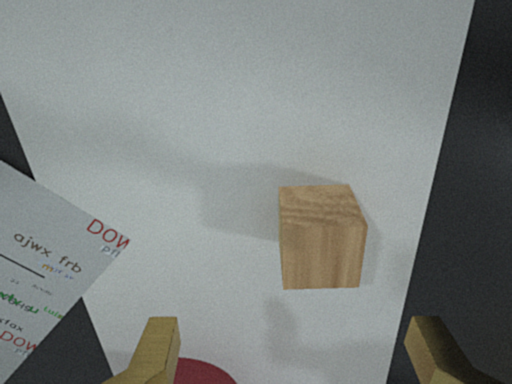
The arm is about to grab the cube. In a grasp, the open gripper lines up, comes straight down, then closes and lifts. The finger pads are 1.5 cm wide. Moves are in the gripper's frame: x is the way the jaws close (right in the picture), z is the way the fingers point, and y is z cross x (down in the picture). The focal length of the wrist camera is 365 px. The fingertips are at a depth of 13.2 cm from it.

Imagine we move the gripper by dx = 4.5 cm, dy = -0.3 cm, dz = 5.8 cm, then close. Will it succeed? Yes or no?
No
